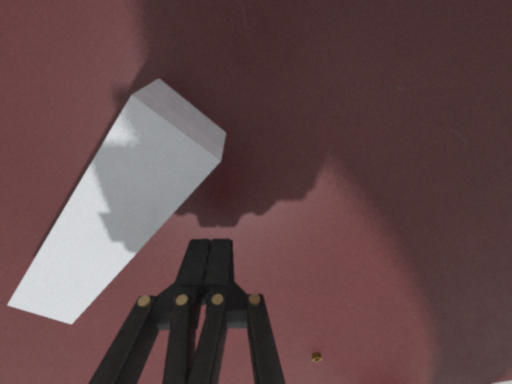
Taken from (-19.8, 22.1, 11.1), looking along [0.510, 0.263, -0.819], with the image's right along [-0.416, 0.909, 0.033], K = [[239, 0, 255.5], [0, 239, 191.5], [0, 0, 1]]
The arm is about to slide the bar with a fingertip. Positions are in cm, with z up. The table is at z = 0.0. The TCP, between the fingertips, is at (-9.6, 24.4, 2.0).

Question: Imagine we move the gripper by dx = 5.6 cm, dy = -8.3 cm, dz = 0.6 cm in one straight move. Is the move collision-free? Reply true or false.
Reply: false

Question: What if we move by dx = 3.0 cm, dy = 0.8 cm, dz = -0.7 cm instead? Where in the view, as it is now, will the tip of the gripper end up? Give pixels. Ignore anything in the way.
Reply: (210, 273)

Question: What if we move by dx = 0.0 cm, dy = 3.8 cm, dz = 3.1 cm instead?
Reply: (278, 319)
